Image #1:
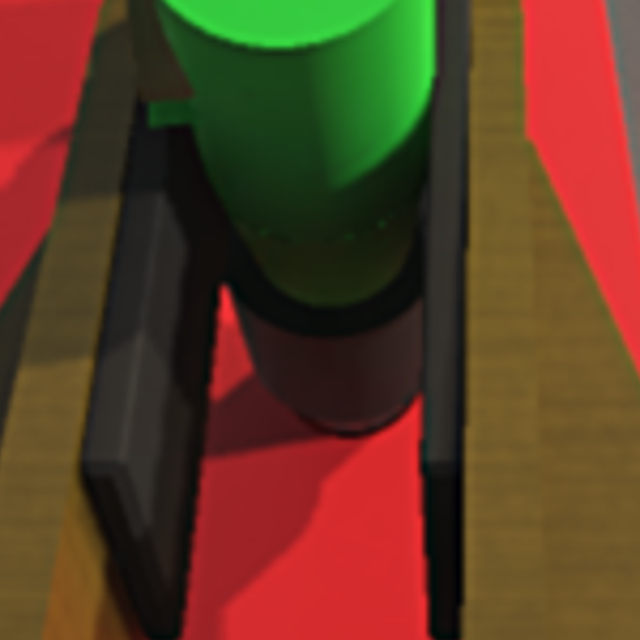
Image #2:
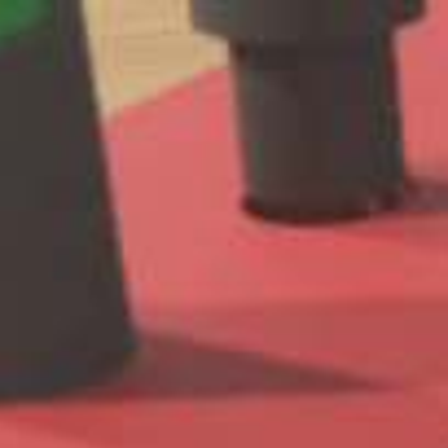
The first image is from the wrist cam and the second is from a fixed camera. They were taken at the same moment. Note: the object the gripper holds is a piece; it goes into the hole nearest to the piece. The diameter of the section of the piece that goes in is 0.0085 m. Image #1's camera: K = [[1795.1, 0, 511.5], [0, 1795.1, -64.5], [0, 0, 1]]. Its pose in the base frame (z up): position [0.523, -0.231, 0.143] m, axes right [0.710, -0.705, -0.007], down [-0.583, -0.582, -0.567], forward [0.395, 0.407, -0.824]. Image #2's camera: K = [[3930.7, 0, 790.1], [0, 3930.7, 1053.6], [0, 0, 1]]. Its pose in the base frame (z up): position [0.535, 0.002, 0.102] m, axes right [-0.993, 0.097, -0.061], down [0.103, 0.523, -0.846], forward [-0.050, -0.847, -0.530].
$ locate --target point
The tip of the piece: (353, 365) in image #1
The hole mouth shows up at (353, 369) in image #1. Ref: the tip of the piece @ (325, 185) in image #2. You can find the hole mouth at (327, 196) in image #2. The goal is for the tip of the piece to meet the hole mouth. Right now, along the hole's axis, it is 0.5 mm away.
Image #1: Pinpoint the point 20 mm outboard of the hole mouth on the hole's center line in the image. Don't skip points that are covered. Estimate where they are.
(323, 234)
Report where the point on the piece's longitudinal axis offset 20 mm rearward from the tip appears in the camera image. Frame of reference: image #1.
(337, 259)
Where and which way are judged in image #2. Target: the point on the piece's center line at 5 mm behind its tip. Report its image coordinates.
(316, 88)
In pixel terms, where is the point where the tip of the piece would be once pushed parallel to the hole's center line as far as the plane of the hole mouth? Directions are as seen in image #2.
(326, 196)
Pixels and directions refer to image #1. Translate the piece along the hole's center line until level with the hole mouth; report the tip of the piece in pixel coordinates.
(354, 368)
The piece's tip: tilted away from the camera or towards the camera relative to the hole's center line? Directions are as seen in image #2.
towards
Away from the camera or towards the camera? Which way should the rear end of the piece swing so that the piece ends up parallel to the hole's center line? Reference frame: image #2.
towards
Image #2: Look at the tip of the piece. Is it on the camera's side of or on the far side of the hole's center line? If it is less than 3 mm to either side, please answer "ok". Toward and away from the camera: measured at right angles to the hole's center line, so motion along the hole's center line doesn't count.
ok
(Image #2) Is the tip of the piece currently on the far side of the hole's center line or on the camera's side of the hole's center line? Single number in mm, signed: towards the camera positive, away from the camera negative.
0.0
